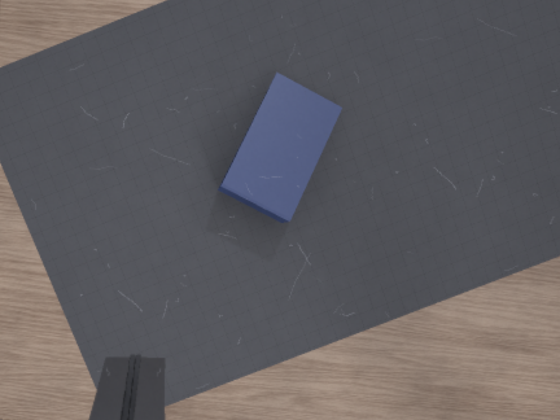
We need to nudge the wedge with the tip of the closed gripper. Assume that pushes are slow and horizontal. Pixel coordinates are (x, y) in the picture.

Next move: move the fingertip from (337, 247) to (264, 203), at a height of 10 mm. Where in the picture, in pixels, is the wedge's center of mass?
(273, 162)

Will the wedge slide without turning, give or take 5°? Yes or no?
No
